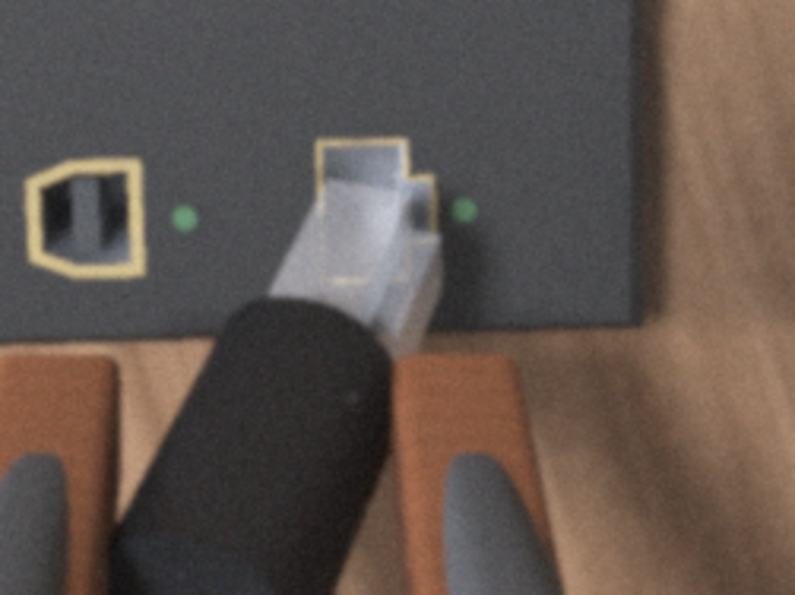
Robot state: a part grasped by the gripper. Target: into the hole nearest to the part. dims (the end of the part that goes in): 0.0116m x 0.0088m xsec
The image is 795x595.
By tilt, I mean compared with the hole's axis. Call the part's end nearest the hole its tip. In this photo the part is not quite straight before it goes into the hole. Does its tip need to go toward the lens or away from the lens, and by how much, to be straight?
Away from the lens, 12°
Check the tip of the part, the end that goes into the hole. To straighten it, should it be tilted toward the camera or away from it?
Away from it
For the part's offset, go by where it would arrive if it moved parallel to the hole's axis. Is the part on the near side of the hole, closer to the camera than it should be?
Yes
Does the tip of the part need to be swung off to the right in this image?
No.
